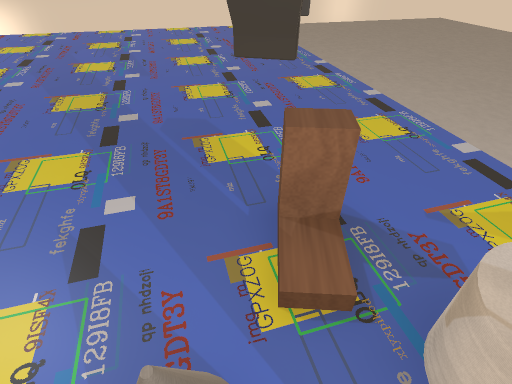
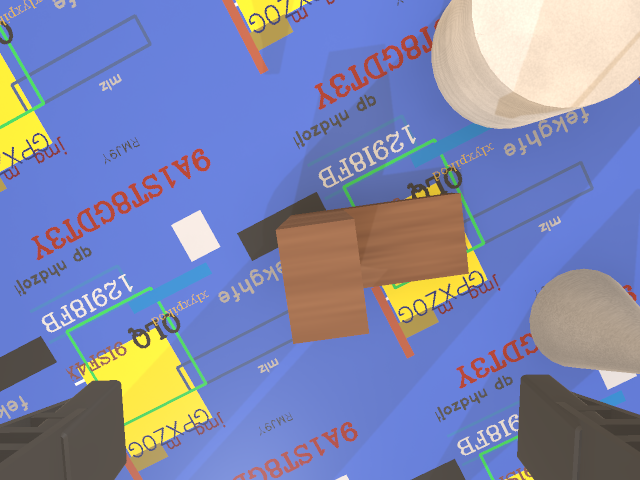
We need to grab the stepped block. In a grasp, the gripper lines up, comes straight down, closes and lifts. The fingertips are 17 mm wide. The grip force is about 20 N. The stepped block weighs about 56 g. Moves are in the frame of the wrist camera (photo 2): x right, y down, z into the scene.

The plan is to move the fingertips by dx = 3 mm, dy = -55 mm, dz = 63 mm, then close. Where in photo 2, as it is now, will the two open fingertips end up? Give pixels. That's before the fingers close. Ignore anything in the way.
(209, 202) and (448, 199)

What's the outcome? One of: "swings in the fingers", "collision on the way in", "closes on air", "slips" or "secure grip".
secure grip
